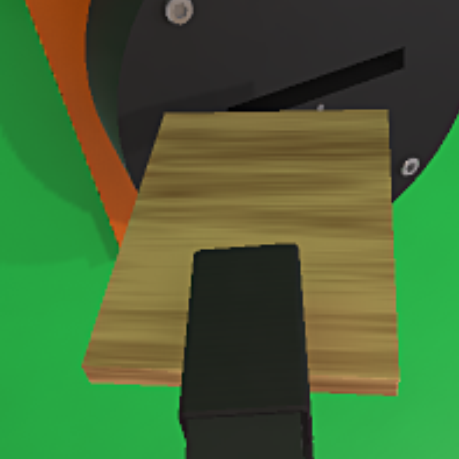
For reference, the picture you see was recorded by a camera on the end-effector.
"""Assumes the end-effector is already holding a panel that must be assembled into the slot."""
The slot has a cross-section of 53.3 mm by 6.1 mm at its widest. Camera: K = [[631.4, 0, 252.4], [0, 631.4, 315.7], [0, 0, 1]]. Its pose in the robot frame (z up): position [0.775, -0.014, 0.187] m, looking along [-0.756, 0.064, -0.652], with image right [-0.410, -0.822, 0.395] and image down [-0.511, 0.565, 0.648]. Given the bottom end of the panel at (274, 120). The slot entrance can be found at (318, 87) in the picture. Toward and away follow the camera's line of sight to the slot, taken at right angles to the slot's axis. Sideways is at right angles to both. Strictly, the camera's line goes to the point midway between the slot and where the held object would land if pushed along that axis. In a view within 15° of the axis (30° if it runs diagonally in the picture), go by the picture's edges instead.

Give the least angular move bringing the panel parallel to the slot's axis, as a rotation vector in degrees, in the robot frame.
[29, -7, 0]
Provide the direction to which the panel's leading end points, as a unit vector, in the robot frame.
[-0.11, -0.49, -0.86]
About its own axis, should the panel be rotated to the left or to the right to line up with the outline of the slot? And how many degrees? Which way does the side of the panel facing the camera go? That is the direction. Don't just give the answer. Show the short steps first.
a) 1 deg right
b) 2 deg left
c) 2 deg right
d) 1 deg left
Across its leading end, its midline runs from (166, 122) to (387, 118)
Matched to the slot, that would run from (167, 124) to (387, 115)
So it's rolled about 2° to the right
Final answer: b
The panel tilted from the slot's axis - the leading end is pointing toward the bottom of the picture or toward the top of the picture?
up
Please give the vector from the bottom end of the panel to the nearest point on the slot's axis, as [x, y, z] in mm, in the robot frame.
[-13.4, -17.9, 0.0]
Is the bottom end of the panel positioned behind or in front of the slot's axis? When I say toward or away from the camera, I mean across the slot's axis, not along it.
in front
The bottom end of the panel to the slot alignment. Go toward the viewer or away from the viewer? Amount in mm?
away, 18.0 mm
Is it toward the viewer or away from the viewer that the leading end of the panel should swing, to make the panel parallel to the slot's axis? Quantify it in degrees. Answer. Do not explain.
toward, 16 deg
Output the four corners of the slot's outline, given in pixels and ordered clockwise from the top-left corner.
(226, 108), (404, 46), (403, 68), (230, 129)
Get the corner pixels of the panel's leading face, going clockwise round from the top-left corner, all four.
(164, 112), (387, 108), (386, 127), (168, 131)
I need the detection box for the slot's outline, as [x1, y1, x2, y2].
[226, 46, 404, 129]
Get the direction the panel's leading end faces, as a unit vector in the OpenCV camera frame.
[0.11, -0.78, 0.62]
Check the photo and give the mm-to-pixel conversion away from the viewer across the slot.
3.0
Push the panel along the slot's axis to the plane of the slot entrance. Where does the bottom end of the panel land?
(243, 87)
